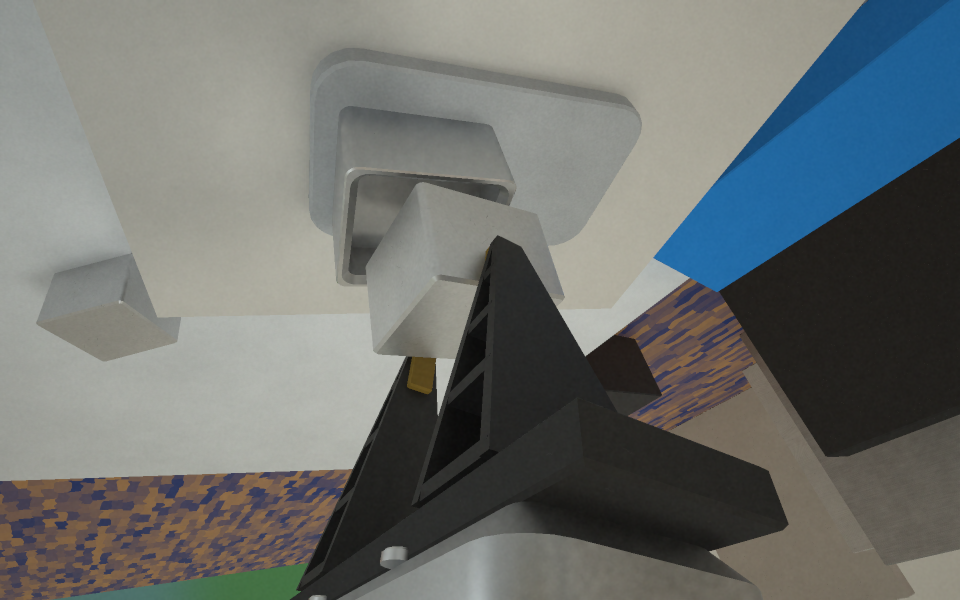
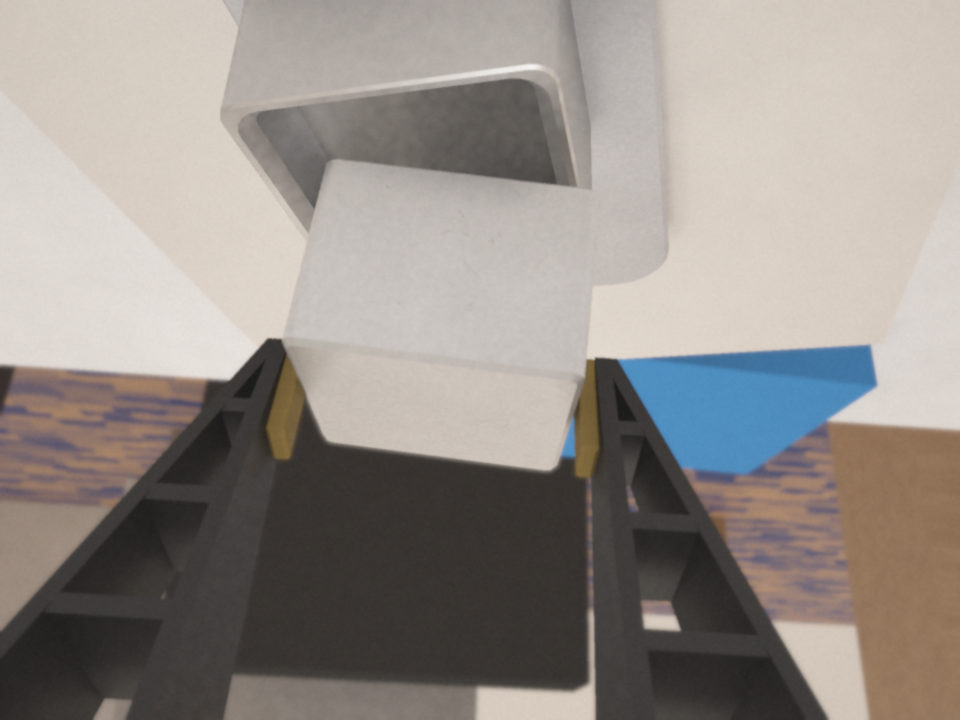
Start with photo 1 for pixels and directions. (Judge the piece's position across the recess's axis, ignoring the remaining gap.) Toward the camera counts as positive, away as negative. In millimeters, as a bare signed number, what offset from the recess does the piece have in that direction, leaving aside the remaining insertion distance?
2
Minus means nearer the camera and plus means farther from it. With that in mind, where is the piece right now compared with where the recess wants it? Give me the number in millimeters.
-2 mm
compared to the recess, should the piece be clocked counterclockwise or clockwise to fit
counterclockwise
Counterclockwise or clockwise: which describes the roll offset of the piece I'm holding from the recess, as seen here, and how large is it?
Clockwise, 14°.
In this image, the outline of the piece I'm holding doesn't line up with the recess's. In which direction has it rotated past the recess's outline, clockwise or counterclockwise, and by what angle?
Clockwise, 14°.
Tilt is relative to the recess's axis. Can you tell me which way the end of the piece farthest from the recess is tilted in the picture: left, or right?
Left
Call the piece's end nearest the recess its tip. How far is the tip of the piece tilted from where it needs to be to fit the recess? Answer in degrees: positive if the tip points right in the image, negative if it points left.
+2°
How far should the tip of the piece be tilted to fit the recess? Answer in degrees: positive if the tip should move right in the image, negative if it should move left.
-2°
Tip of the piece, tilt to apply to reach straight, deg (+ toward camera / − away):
-5°
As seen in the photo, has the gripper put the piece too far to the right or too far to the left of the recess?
It has put it too far to the right.
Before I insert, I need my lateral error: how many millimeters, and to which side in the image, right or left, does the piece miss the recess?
7 mm, right
